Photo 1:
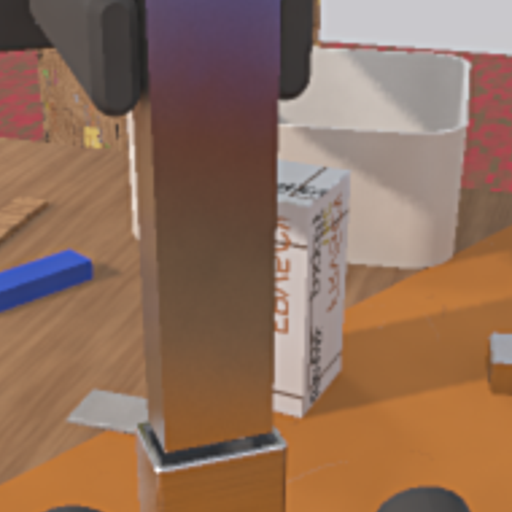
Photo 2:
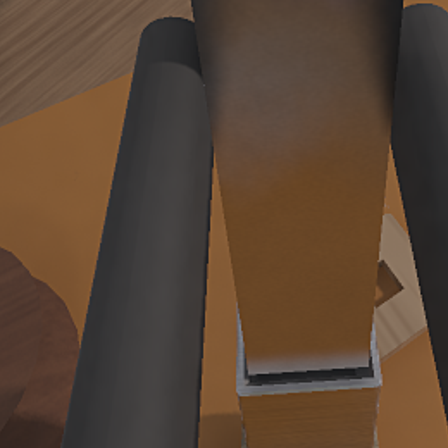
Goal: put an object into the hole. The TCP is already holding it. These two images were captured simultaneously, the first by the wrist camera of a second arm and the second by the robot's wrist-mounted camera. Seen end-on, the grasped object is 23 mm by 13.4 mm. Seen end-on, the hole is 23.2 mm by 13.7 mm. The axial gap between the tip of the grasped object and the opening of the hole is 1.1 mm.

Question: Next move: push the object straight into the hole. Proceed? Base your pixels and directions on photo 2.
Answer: Yes. It's lined up and straight, so slide it straight in.
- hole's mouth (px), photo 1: [210, 434]
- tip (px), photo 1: [210, 429]
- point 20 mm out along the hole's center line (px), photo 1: [208, 350]
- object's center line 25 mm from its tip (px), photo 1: [208, 322]
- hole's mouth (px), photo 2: [306, 338]
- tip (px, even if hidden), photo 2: [306, 335]
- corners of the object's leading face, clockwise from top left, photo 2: [254, 309], [354, 303], [361, 362], [255, 369]
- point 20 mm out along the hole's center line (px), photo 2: [304, 290]
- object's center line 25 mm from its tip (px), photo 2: [304, 273]
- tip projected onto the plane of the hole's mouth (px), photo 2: [306, 337]
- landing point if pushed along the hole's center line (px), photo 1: [210, 434]
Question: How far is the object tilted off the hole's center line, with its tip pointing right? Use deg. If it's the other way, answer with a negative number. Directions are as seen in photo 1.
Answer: 0
